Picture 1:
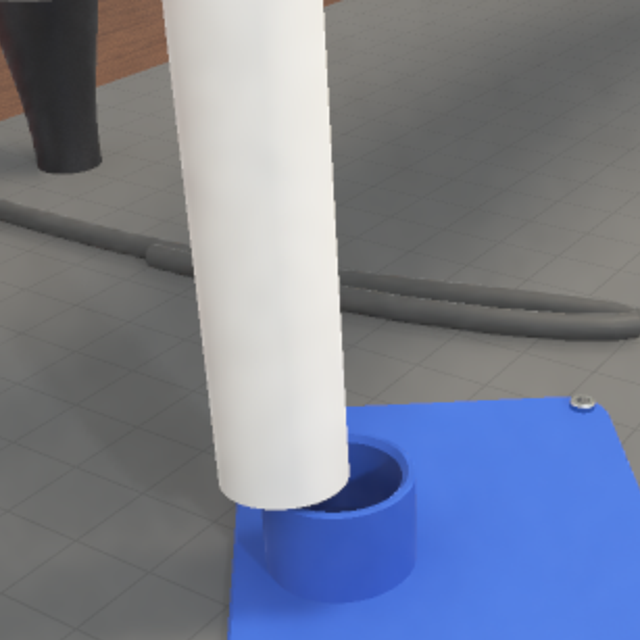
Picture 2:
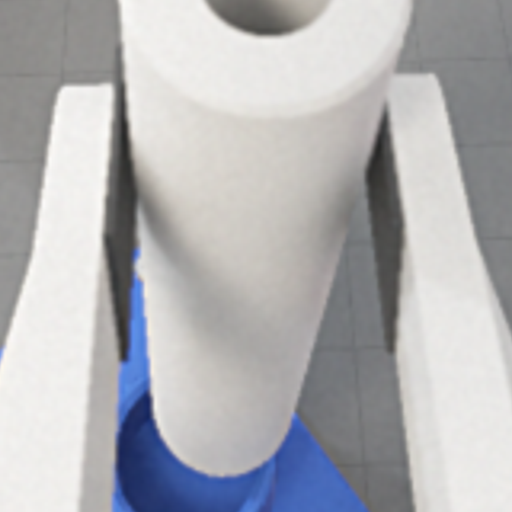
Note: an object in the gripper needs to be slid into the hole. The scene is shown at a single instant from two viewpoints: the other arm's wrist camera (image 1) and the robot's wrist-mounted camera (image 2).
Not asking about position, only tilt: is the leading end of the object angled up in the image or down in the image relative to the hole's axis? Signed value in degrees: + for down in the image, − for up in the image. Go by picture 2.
-3

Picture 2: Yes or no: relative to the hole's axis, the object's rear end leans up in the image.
No
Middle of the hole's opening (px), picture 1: (337, 471)
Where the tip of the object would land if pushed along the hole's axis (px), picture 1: (284, 481)
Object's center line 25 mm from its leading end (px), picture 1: (272, 343)
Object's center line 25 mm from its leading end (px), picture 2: (227, 356)
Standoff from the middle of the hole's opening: 1.0 mm
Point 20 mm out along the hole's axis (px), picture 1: (332, 371)
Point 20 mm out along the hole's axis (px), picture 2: (180, 414)

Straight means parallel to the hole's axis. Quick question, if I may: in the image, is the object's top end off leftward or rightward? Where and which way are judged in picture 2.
It is off 3° rightward.

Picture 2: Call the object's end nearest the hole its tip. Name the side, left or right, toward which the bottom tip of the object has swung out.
left

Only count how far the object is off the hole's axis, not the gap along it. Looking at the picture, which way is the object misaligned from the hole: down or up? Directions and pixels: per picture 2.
Up

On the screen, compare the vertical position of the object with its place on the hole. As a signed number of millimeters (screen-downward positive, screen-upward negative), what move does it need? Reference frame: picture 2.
+7.7 mm
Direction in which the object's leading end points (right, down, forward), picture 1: [0.02, 0.86, 0.50]
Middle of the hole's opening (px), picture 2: (187, 451)

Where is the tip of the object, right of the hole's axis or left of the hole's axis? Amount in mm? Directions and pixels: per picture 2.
Right, 5.8 mm
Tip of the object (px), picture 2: (223, 396)
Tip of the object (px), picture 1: (284, 476)
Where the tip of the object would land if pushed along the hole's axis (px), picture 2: (224, 398)

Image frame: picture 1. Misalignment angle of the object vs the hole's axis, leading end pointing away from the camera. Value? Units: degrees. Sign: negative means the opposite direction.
-5

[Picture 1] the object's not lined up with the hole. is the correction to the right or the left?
to the right

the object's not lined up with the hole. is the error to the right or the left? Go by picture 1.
to the left

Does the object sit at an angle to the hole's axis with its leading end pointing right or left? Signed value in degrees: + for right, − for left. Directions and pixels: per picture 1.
0
